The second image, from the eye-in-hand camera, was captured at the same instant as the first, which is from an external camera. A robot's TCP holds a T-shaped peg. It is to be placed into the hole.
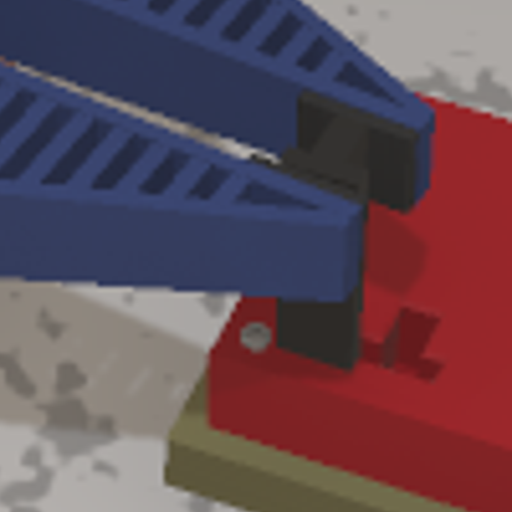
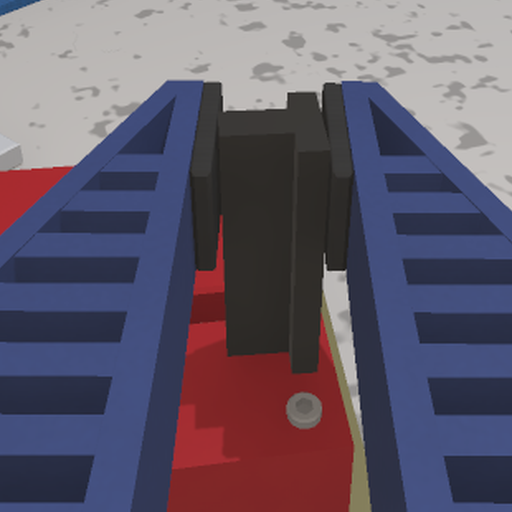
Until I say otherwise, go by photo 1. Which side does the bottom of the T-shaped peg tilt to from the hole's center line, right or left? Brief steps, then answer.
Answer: Bottom at (329, 332)
30 mm back along its center line: (333, 185)
If it were straight, that would be at (342, 187)
The difference has a component of 8.5 px left
At about 7.06 px/mm, that's 8.5 / 7.06 = 1.2 mm
Its top leans asin(1.2 / 30) = 2° that way, so its bottom points right
Answer: right
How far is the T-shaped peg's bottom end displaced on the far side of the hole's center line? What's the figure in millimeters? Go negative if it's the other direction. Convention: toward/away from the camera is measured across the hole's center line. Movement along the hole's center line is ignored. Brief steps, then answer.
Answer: Photo 1: bottom at (329, 332), hole at (406, 337)
Photo 2: bottom at (269, 338), hole at (221, 302)
Let g be the gap along the axis, d the offset away from photo 1's camera, and s the offset to the right in photo 1
s ≈ -11.6 mm
In photo 1 it looks -0.6 mm out along the axis: 0.69 g + 0.73 d + 0.02 s = -0.6
In photo 2 it looks -5.3 mm out along the axis: 0.7 g - 0.22 d + 0.68 s = -5.3
Solving: g = 2.7 mm, d = -3.1 mm
Answer: -3.1
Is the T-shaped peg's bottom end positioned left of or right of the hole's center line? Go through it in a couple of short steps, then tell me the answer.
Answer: Bottom at (329, 332), hole at (406, 337)
Gap along the axis ≈ 2.6 mm
Pushed straight in, it lands at (328, 344)
Its miss has a component of 76.4 px left
Scale that way ≈ 6.61 px/mm
Offset = 76.4 / 6.61 = 11.6 mm
Answer: left
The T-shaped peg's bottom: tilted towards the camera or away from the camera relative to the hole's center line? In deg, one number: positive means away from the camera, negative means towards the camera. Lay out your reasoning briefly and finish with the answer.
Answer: If it were straight, the T-shaped peg would be seen about 43° from end-on
It's seen about 44° from end-on
Its top leans 44 - 43 = 1° away from the camera, so its bottom points towards the camera
Answer: -1
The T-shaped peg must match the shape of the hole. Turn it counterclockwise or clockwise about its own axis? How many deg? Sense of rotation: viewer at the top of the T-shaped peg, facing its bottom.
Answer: counterclockwise, 3 degrees
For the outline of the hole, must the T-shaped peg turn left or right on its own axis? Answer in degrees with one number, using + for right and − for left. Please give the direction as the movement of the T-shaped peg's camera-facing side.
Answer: 3
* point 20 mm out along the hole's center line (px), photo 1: (417, 243)
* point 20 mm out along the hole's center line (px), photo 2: (216, 199)
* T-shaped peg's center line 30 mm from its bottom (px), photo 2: (270, 171)
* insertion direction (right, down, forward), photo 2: [0.00, 0.88, 0.47]
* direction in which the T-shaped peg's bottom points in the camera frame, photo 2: [-0.01, 0.86, 0.50]
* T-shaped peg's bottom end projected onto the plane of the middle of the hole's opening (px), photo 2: (269, 351)
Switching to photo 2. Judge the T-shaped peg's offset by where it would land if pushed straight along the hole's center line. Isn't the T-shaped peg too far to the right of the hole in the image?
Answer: Yes
